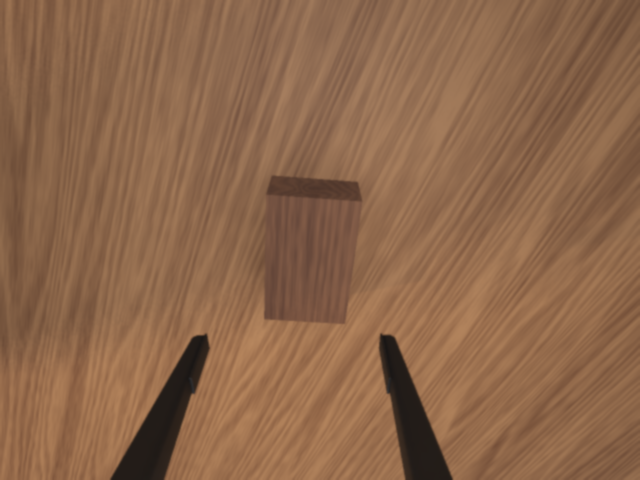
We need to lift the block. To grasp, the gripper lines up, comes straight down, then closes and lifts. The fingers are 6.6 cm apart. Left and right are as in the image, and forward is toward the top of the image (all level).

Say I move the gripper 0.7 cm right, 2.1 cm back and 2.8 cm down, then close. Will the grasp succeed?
No

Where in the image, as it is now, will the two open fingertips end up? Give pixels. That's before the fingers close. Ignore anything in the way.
(242, 333) and (382, 333)
